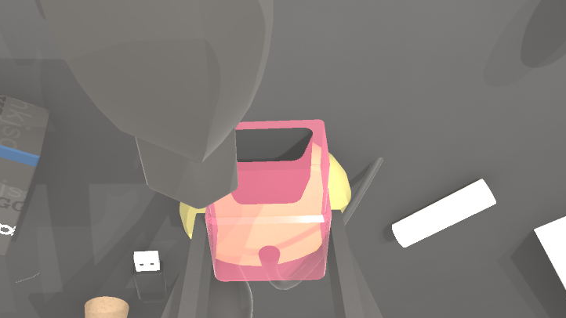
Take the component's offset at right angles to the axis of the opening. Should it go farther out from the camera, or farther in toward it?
Farther out from the camera, 16.2 mm.
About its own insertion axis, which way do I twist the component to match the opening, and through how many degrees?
Counterclockwise, through 31 degrees.
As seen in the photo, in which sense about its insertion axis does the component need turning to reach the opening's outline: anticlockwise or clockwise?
anticlockwise
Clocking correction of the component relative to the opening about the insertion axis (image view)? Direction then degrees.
CCW 31 deg
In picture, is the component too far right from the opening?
No
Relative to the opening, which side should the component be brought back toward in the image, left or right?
Right
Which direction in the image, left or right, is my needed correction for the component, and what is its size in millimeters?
Right, 17.7 mm
